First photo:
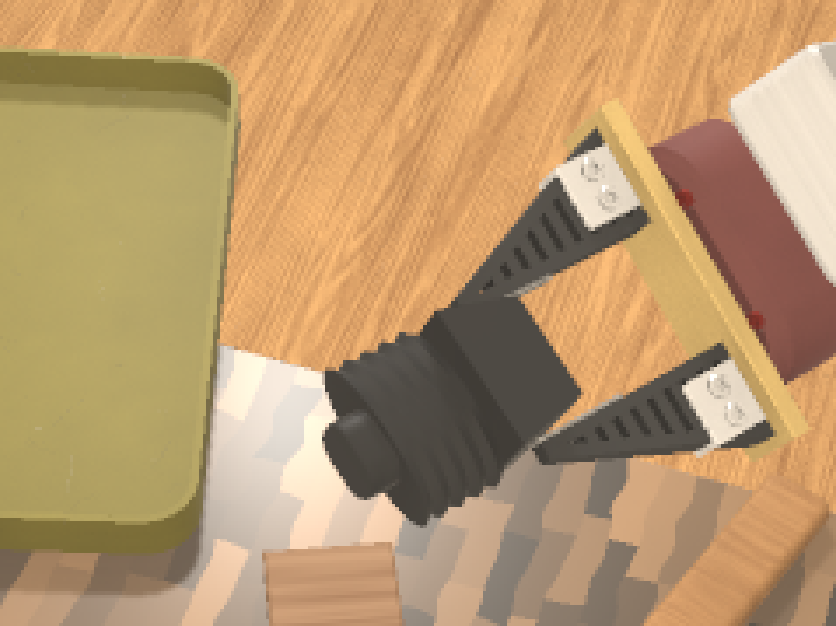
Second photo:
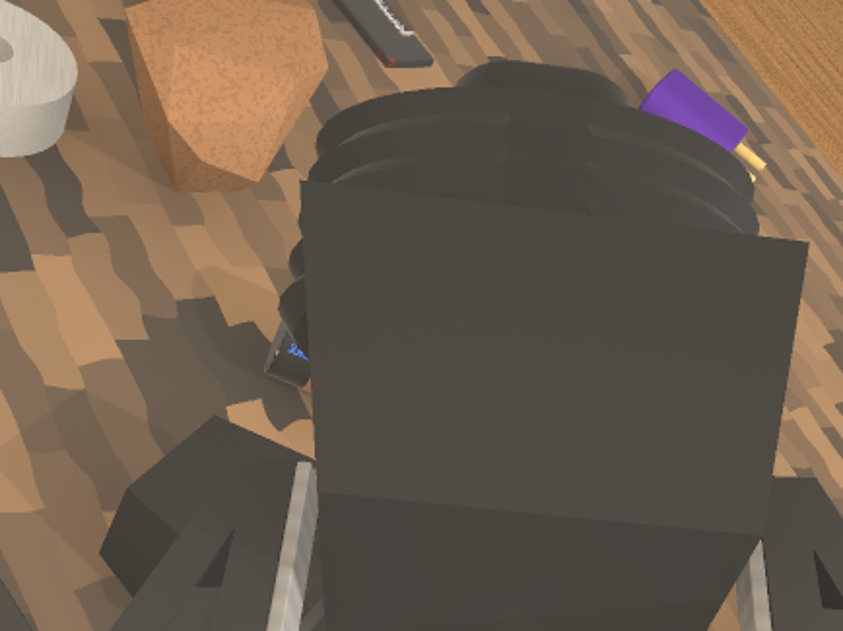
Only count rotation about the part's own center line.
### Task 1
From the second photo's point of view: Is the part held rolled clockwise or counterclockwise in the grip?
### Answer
clockwise

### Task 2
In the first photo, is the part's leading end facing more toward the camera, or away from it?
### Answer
toward
